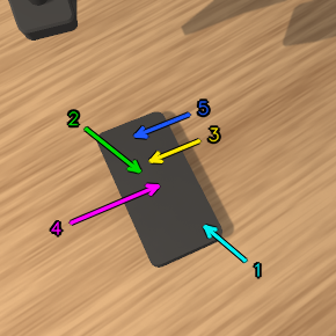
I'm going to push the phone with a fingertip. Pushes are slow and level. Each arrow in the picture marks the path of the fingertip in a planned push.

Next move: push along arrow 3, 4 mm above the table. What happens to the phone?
It slides, and turns counterclockwise by about 20° (seen from above).
